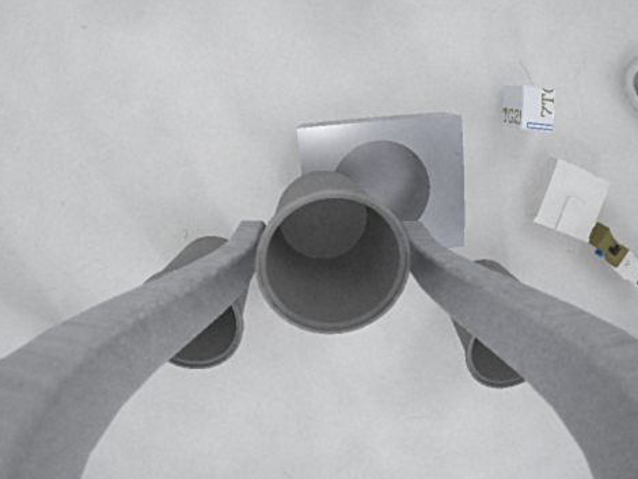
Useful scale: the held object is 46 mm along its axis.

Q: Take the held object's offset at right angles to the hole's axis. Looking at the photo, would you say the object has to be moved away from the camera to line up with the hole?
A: No
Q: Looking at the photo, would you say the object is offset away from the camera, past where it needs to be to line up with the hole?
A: Yes
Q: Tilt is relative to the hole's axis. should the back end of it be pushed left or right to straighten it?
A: left
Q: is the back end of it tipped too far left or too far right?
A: right
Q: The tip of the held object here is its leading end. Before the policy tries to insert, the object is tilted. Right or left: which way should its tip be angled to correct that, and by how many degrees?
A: Right, 3 degrees
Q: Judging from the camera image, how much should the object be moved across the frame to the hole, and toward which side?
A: 22.7 mm toward the right
